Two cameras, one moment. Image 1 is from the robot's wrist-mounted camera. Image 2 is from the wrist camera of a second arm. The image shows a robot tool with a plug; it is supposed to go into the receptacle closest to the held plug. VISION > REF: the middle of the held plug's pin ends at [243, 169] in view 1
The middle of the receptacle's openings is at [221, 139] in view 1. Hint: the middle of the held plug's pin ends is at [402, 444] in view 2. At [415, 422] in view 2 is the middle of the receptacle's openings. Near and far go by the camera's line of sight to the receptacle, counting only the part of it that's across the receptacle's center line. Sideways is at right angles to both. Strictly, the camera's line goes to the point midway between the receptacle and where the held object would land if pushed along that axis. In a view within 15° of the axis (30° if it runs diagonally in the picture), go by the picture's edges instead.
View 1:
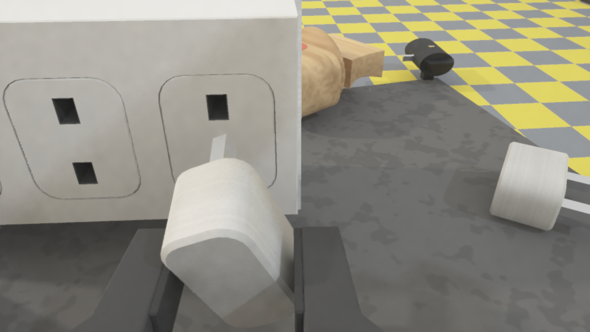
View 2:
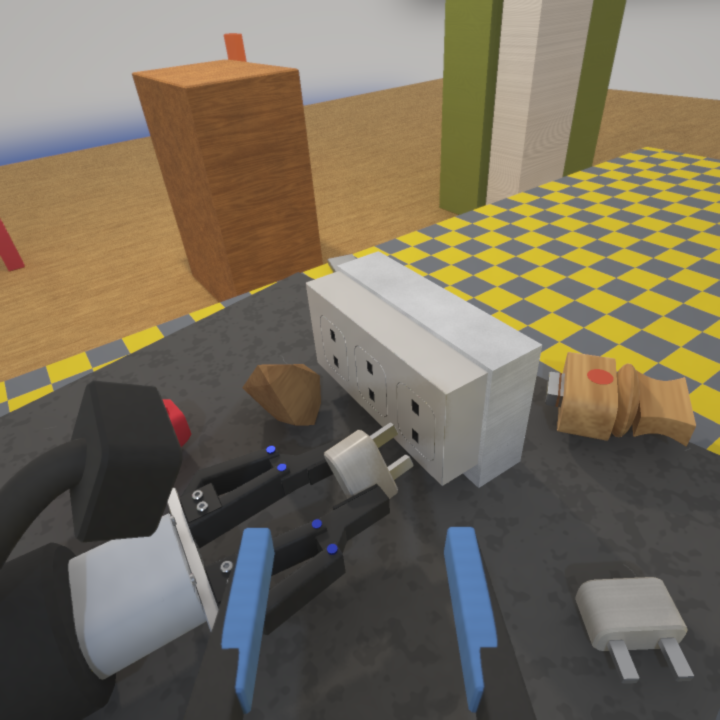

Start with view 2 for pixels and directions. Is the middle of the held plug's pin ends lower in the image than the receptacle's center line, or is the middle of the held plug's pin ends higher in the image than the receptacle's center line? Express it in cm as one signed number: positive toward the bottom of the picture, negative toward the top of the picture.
0.72
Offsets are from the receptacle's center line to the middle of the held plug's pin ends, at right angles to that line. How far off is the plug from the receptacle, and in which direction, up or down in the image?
7.2 mm down
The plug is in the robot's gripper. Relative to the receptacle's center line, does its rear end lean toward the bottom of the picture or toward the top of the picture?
down
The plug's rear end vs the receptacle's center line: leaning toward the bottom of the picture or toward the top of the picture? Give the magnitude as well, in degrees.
down, 6°
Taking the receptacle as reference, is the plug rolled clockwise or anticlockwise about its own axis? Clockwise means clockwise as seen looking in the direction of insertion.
anticlockwise
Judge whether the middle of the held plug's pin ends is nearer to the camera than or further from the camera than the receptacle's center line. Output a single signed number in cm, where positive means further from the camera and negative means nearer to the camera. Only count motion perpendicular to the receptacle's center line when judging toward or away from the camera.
-0.27
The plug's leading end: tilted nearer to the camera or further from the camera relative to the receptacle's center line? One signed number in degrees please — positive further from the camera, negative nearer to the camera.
-9
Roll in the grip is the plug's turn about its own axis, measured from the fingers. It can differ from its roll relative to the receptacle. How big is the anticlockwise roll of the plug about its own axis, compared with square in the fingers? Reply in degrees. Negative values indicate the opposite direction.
22
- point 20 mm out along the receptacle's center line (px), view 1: [214, 175]
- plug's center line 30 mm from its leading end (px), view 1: [237, 255]
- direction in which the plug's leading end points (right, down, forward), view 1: [-0.04, -0.68, 0.73]
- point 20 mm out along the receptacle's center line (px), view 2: [386, 437]
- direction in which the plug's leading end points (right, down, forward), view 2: [0.82, -0.51, 0.28]
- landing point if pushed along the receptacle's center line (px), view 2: [423, 432]
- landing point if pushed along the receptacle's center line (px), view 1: [245, 145]
